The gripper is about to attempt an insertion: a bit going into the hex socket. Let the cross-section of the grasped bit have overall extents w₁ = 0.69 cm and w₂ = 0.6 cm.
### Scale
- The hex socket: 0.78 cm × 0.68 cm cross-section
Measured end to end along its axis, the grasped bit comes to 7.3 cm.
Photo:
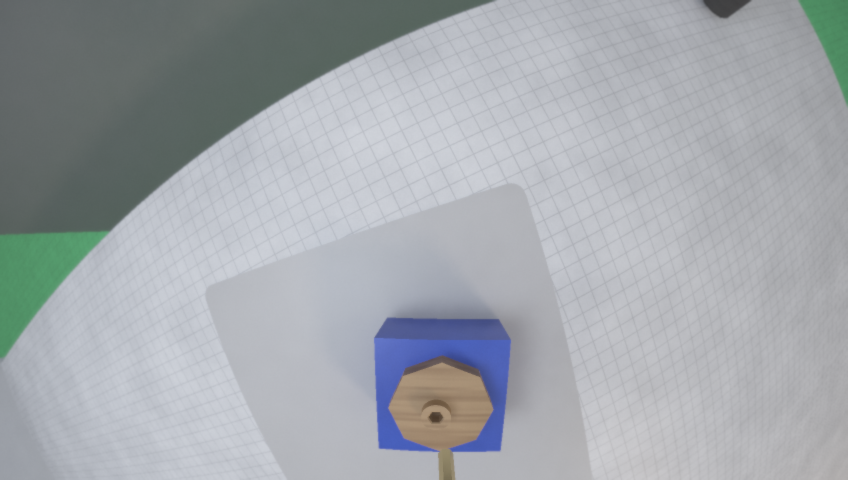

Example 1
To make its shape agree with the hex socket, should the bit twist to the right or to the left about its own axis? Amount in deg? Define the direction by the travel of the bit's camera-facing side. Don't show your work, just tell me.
0°

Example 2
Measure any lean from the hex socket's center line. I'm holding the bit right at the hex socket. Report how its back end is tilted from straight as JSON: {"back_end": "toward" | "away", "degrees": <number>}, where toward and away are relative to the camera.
{"back_end": "away", "degrees": 14}

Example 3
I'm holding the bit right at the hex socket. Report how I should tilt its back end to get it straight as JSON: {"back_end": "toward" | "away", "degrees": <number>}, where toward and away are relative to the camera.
{"back_end": "toward", "degrees": 14}

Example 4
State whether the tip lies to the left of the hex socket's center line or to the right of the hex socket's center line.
right

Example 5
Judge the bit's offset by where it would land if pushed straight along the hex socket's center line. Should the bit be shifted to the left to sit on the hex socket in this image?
Yes

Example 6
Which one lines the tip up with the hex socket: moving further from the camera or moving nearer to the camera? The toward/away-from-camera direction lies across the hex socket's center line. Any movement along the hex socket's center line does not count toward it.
nearer

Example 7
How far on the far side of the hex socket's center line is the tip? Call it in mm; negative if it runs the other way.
3.0

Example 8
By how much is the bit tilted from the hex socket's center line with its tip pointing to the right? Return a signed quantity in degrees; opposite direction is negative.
-3

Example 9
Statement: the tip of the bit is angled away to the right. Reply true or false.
false
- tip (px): (445, 452)
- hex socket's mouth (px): (435, 417)
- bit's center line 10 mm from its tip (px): (446, 468)
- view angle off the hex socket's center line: 31°
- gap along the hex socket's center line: 27.2 mm
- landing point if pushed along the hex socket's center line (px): (445, 422)
